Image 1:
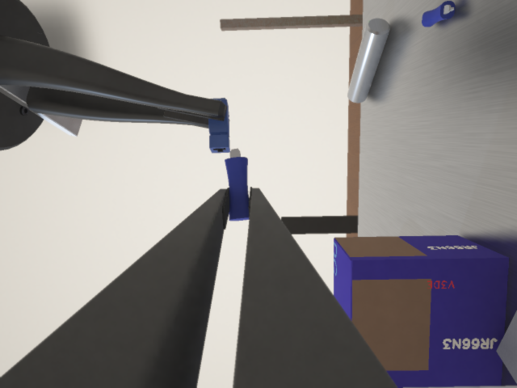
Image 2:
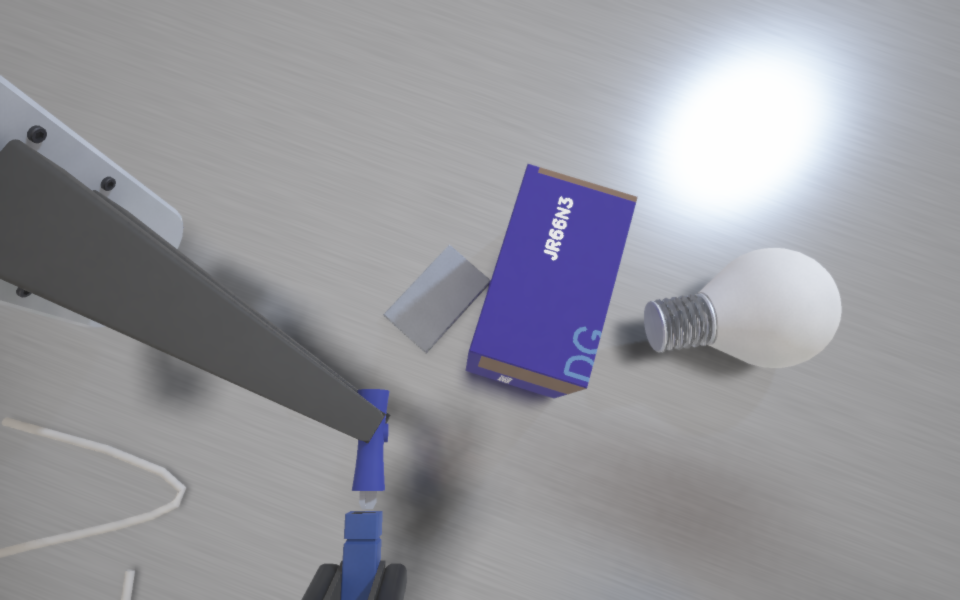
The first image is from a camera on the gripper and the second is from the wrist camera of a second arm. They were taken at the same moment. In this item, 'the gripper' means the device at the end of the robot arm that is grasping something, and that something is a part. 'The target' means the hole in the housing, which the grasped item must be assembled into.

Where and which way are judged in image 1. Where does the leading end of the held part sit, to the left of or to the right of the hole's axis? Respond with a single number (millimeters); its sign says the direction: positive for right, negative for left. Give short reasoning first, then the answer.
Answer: Tip at (235, 149), hole at (220, 150)
Gap along the axis ≈ 0.2 mm
Pushed straight in, it lands at (235, 149)
Its miss has a component of 15.6 px right
Scale that way ≈ 2.2 px/mm
Offset = 15.6 / 2.2 = 7.1 mm
Final answer: 7.1
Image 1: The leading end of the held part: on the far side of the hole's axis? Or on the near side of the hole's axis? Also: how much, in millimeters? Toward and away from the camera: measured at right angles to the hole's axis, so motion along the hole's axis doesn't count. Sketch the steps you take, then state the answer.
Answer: Image 1: tip at (235, 149), hole at (220, 150)
Image 2: tip at (367, 508), hole at (364, 512)
Let g be the gap along the axis, d the offset away from image 1's camera, and s the offset to the right in image 1
s ≈ 7.1 mm
In image 1 it looks -0.1 mm out along the axis: 0.95 g + 0.3 d - 0.01 s = -0.1
In image 2 it looks 0.8 mm across the axis (right is positive): 0.97 d + 0.25 s = 0.8
Solving: g = 0.3 mm, d = -1.0 mm
Final answer: near side, 1.0 mm
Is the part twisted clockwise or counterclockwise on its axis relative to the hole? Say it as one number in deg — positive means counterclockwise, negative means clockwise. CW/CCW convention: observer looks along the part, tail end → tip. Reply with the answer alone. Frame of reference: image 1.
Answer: 9
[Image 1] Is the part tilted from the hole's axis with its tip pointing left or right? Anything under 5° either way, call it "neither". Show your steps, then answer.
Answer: Tip at (235, 149)
30 mm back along its center line: (240, 215)
If it were straight, that would be at (237, 215)
The difference has a component of 2.7 px right
At about 2.27 px/mm, that's 2.7 / 2.27 = 1.2 mm
Its tail end leans asin(1.2 / 30) = 2° that way, so its tip points left
Final answer: neither
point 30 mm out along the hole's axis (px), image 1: (221, 215)
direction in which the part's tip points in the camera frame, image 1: [-0.09, -0.98, 0.18]
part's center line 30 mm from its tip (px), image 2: (373, 398)
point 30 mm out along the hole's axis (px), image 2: (369, 396)
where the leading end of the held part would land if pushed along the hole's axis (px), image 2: (367, 509)
